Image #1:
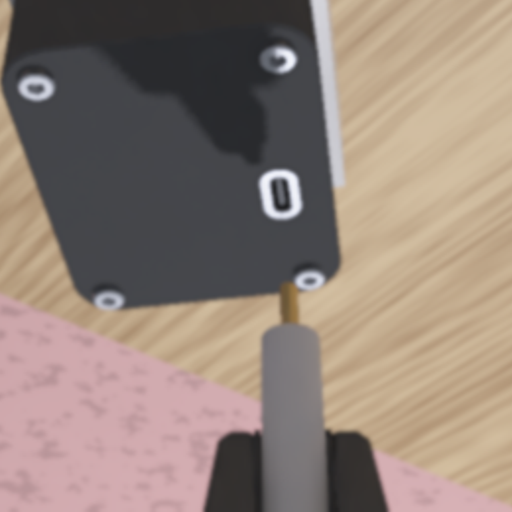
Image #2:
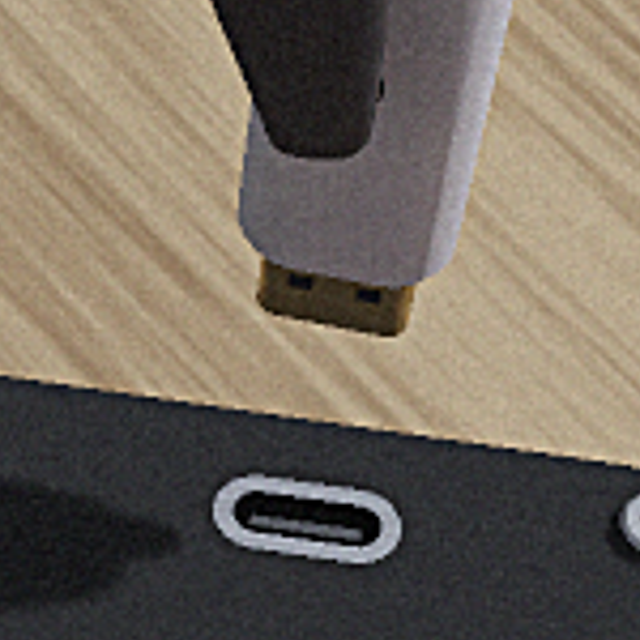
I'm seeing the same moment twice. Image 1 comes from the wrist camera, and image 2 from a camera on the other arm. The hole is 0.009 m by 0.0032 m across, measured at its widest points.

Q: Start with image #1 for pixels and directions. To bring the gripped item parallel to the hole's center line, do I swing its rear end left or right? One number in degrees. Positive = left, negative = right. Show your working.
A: Tip at x=289, y=298
20 mm back along its center line: x=293, y=442
If it were straight, that would be at x=301, y=441
The difference has a component of 7.9 px left
At about 8.11 px/mm, that's 7.9 / 8.11 = 1.0 mm
Its rear end leans asin(1.0 / 20) = 3° that way, so its tip points right
Answer: -3
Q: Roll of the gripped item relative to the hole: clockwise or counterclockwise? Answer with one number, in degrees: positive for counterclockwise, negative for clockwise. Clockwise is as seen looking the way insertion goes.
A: -4
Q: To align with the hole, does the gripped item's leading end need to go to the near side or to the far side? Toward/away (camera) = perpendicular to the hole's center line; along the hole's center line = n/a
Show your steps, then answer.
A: Image #1: tip at x=289, y=298, hole at x=280, y=194
Image #2: tip at x=331, y=311, hole at x=307, y=519
Let g be the gap along the axis, d the offset away from image #1's camera, and s the offset to the right in image #1
s ≈ -0.1 mm
In image #1 it looks 13.9 mm out along the axis: 0.79 g + 0.61 d = 13.9
In image #2 it looks -0.7 mm across the axis (right is positive): 1.0 d = -0.7
Solving: g = 18.1 mm, d = -0.7 mm
Answer: Far side
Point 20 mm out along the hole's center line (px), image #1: x=291, y=313
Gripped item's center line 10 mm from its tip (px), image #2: x=354, y=184
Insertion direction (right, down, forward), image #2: [-0.05, 0.51, 0.86]
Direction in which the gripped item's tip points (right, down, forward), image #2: [-0.04, 0.47, 0.88]
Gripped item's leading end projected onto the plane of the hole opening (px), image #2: x=294, y=518
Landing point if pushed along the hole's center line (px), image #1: x=279, y=191
